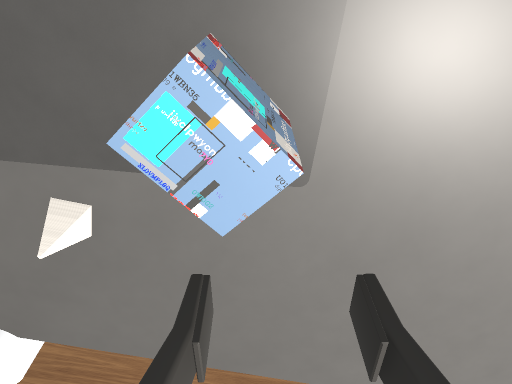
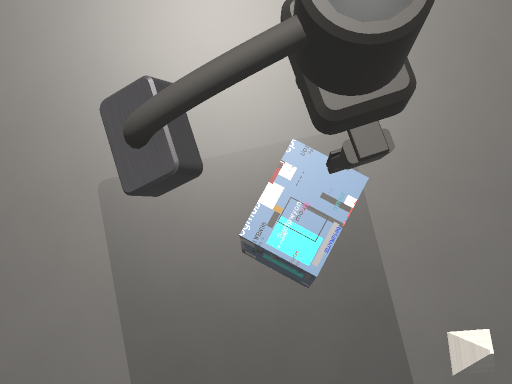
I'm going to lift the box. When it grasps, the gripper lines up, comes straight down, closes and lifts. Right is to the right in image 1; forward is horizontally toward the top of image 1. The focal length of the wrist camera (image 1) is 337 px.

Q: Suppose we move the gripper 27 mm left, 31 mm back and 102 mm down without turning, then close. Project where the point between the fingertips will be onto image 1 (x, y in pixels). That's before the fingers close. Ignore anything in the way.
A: (230, 210)

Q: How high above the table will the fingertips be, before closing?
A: 59 mm

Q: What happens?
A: It slips out as the fingers close.

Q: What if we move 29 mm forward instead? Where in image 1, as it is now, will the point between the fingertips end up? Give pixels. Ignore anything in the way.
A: (285, 229)

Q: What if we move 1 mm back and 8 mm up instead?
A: (283, 312)

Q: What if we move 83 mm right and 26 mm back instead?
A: (481, 337)

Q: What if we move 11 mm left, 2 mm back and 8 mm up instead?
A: (252, 316)

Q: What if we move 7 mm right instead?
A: (301, 293)

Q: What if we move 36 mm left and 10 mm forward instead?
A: (182, 273)

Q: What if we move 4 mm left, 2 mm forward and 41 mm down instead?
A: (268, 222)

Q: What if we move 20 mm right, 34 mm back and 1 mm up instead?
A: (326, 351)
